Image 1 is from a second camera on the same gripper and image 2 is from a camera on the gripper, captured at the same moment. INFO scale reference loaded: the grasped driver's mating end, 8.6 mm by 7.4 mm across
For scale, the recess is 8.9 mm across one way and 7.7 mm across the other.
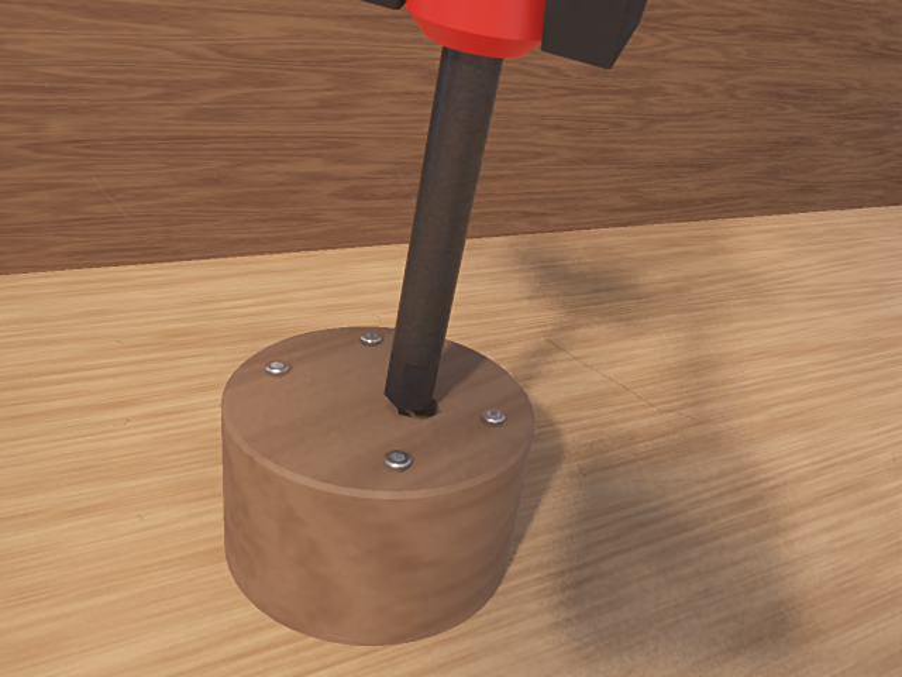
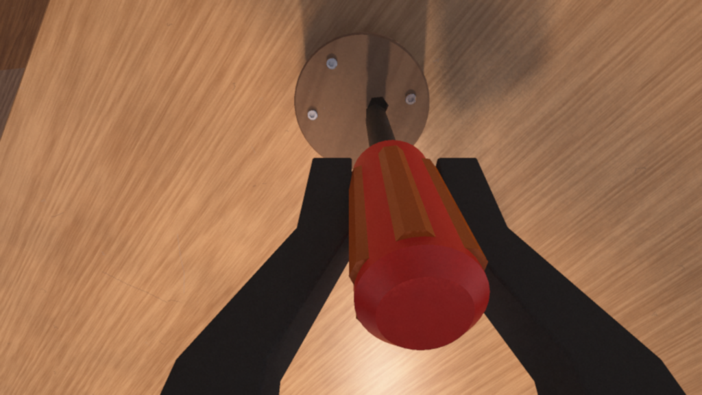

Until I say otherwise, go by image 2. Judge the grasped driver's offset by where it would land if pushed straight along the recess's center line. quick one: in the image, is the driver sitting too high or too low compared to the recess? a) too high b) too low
b
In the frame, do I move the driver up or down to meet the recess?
up
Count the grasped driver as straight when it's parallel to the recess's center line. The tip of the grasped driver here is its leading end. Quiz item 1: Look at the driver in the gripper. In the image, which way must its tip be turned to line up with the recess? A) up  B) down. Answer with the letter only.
B
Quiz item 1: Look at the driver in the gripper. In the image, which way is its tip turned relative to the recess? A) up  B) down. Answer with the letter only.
A
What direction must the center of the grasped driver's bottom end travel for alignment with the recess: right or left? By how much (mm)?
1.1 mm right
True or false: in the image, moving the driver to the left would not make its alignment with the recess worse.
False
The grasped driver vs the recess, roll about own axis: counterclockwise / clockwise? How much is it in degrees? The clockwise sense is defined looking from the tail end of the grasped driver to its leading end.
22 degrees counterclockwise
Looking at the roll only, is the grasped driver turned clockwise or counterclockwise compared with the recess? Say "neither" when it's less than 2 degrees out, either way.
Counterclockwise
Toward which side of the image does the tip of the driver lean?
Left
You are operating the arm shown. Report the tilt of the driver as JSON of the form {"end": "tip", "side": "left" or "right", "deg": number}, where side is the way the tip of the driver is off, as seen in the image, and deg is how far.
{"end": "tip", "side": "left", "deg": 5}
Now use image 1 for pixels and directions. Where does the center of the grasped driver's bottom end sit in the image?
[407, 398]
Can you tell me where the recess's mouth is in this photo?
[417, 406]
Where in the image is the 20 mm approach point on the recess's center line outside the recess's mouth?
[429, 306]
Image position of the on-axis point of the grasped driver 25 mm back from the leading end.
[431, 273]
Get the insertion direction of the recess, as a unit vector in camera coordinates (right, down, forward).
[-0.11, 0.88, 0.46]
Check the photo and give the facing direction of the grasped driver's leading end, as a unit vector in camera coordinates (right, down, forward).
[-0.18, 0.84, 0.52]
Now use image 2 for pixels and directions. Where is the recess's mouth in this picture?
[377, 106]
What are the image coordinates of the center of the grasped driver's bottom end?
[375, 113]
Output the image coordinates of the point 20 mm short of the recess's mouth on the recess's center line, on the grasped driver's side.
[376, 117]
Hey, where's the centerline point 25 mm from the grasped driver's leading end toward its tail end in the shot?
[379, 132]
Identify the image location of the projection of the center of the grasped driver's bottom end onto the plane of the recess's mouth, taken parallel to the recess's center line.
[375, 112]
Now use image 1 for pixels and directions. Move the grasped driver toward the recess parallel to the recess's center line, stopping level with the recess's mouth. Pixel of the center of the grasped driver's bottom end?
[406, 411]
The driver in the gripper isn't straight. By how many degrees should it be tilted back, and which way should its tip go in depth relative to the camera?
4°, tip toward the camera
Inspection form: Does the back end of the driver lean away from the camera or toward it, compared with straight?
The back end leans 4° toward the camera.
